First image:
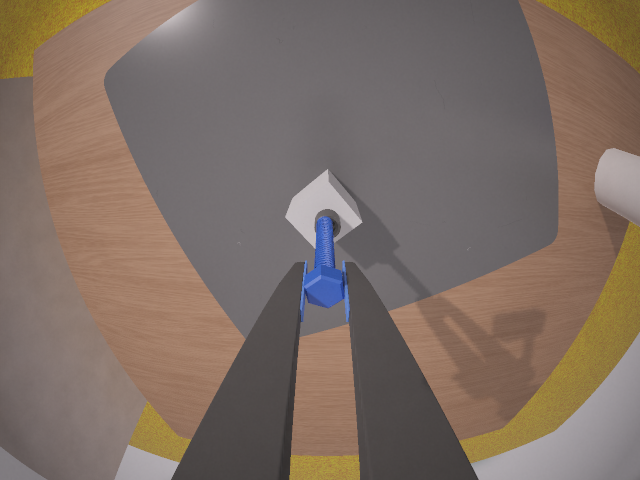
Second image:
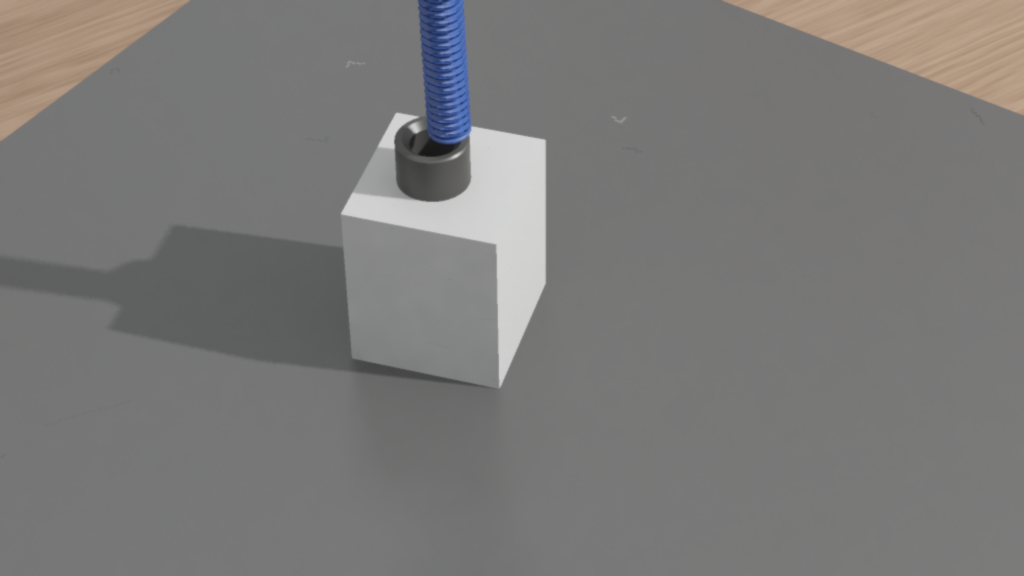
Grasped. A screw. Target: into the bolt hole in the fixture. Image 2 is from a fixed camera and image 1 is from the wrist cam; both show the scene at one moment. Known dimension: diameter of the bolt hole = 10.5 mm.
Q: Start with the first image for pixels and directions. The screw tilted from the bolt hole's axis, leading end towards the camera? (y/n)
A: Yes
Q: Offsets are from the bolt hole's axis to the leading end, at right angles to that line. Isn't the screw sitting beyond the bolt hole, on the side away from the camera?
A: No
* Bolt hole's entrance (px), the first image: (327, 227)
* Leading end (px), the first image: (324, 223)
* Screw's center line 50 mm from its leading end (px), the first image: (324, 269)
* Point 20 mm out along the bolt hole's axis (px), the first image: (327, 241)
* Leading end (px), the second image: (449, 131)
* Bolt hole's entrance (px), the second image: (432, 137)
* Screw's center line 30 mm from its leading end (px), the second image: (442, 19)
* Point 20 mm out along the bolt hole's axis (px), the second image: (429, 66)
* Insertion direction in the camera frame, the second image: [0.01, 0.74, 0.67]
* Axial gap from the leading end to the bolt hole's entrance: 4.1 mm
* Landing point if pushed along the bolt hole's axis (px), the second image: (450, 146)
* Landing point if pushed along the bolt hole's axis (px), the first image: (324, 220)
